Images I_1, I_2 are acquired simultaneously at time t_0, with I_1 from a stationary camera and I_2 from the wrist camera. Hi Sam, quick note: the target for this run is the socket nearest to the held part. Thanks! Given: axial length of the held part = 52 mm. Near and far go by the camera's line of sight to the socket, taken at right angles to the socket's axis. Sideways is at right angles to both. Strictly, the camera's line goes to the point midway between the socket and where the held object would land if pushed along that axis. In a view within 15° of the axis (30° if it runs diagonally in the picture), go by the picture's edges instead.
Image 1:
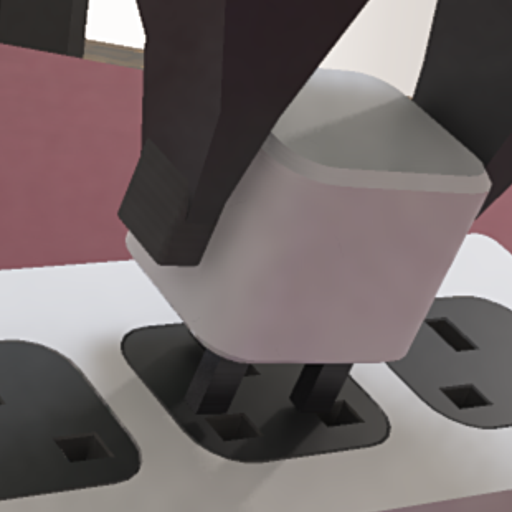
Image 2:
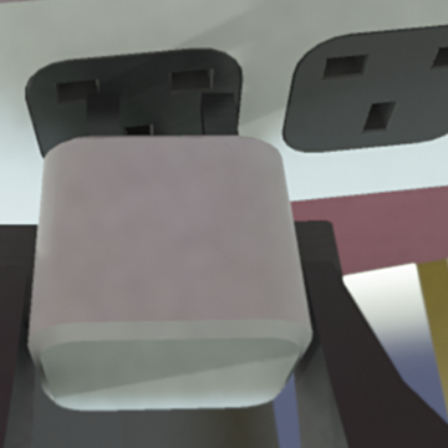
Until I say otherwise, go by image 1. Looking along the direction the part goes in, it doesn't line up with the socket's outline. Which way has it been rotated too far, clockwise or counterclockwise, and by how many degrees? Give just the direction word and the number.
clockwise 3
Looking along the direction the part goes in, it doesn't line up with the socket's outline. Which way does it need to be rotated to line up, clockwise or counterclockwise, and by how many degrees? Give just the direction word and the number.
counterclockwise 3
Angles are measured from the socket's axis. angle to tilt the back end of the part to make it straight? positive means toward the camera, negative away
+3°
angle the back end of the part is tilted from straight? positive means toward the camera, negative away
-3°
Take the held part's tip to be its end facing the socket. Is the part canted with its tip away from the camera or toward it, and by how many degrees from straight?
Tip toward the camera, 3°
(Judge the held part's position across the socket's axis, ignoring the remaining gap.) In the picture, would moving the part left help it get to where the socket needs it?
No
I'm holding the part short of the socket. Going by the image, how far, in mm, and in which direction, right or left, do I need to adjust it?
4.8 mm, right
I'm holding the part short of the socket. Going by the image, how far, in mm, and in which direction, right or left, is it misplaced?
4.8 mm, left
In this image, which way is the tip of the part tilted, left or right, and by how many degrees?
Left, 3 degrees
